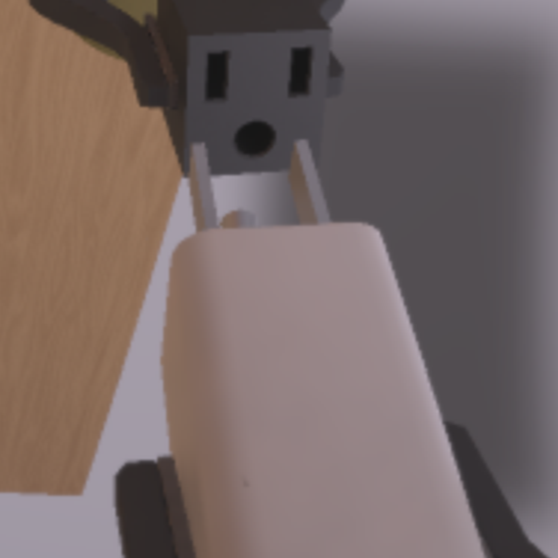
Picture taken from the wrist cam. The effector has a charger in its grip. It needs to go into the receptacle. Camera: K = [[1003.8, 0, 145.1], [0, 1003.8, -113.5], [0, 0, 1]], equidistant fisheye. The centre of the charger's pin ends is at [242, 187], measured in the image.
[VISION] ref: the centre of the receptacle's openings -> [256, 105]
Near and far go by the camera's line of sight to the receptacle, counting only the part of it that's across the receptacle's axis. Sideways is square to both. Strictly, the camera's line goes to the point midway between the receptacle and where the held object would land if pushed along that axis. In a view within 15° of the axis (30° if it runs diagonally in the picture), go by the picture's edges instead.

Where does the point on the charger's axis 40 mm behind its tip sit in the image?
[298, 459]

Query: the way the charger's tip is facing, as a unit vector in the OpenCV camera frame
[-0.07, -0.46, 0.88]

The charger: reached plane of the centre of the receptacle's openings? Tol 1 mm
no

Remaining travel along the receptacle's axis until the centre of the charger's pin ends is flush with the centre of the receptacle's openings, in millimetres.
23.6 mm

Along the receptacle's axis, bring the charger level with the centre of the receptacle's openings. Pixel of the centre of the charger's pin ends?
[207, 104]

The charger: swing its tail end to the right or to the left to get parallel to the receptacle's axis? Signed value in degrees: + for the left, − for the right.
-8

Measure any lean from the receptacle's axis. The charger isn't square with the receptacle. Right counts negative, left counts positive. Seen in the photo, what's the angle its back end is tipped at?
8°

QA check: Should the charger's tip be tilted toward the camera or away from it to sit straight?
The tip should be tilted 10° away from the camera.

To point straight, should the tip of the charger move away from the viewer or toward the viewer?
away

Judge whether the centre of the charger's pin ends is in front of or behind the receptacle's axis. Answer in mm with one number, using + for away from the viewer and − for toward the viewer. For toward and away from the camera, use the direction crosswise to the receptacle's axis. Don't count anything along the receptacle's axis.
-3.8

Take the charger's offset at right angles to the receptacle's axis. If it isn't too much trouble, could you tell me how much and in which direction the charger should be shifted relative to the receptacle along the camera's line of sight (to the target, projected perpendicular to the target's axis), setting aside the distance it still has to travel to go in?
3.8 mm away from the camera
